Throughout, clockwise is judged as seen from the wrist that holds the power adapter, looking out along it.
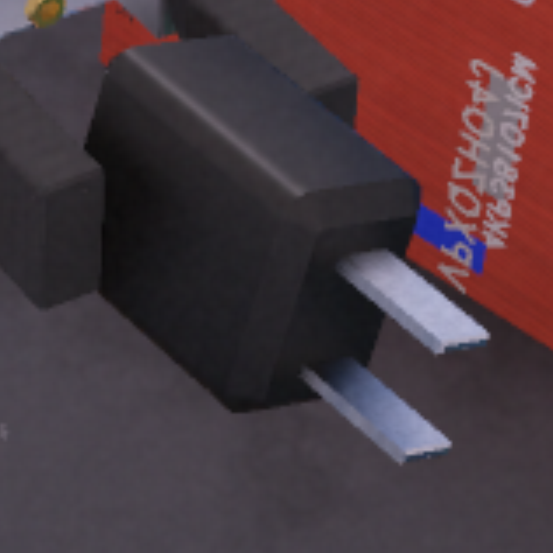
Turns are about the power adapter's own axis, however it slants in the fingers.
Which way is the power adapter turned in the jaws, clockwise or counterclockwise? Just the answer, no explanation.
counterclockwise
